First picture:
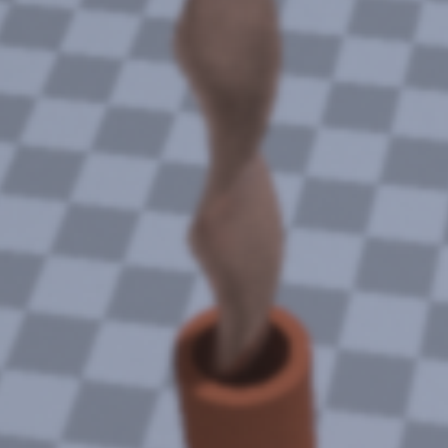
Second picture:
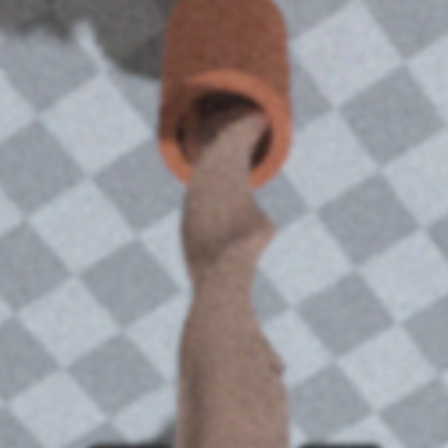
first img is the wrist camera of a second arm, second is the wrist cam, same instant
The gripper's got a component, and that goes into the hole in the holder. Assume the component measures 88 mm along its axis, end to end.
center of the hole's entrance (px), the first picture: (241,351)
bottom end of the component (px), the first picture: (239,345)
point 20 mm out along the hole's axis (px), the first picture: (228,208)
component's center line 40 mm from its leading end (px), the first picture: (226,35)
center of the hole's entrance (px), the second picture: (224,135)
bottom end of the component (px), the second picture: (226,130)
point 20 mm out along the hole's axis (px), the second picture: (222,223)
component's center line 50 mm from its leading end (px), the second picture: (232,405)
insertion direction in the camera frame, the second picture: [0.00, -0.59, 0.81]
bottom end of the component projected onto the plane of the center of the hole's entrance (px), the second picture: (226,129)
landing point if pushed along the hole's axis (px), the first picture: (239,346)
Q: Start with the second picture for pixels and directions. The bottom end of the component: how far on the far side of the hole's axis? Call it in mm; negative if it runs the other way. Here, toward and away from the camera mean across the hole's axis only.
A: -0.6
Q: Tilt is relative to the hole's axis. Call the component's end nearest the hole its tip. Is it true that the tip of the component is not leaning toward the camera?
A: No
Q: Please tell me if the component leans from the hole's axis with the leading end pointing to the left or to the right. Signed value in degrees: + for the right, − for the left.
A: -1
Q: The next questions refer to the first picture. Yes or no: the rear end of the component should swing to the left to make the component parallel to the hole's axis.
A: yes
